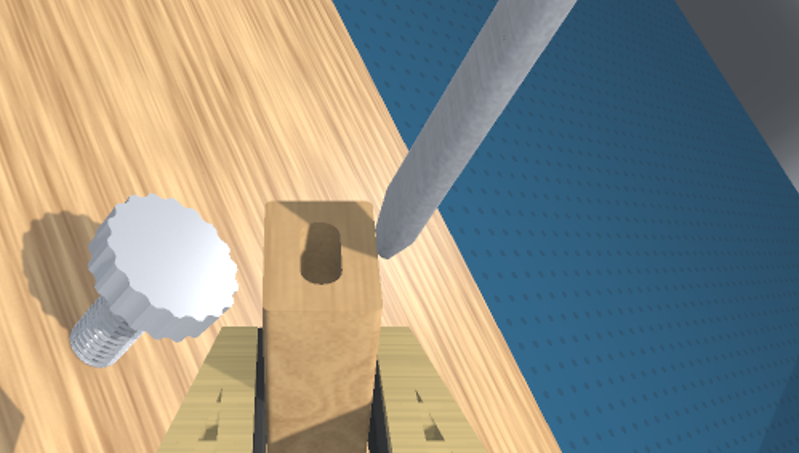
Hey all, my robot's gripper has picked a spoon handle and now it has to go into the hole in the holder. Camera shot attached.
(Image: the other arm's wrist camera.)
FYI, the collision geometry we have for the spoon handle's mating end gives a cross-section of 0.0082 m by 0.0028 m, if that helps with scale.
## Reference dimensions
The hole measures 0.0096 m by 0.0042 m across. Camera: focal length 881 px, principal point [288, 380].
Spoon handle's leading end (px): [383, 240]
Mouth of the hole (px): [320, 252]
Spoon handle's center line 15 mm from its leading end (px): [454, 128]
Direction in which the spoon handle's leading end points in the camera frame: [-0.33, 0.53, 0.78]
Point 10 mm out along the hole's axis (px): [323, 169]

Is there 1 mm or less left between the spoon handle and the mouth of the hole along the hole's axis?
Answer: Yes
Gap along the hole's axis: 1 mm
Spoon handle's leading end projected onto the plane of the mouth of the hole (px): [383, 245]

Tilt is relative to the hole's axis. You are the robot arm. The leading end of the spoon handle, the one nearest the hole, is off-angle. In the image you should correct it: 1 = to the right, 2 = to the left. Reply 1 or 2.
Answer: 1

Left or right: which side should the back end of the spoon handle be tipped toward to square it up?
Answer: Left

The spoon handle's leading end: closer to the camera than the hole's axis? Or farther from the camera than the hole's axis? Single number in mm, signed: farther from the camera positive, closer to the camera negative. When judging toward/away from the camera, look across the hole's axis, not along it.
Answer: 2

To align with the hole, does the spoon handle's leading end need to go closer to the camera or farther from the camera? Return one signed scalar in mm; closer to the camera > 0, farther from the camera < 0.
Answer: 2

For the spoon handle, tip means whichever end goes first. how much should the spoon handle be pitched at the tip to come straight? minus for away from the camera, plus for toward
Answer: +5°

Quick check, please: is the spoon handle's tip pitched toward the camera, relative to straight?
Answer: No
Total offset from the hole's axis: 6 mm
